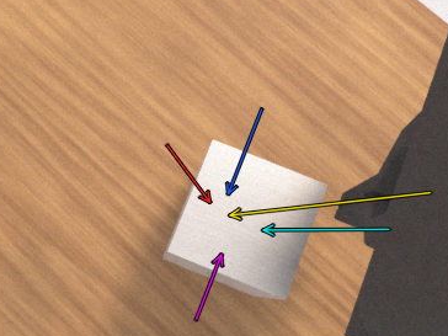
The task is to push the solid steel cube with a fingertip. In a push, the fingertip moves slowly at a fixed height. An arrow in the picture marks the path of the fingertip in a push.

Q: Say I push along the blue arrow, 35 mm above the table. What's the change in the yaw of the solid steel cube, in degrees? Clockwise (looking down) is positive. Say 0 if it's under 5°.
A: -9
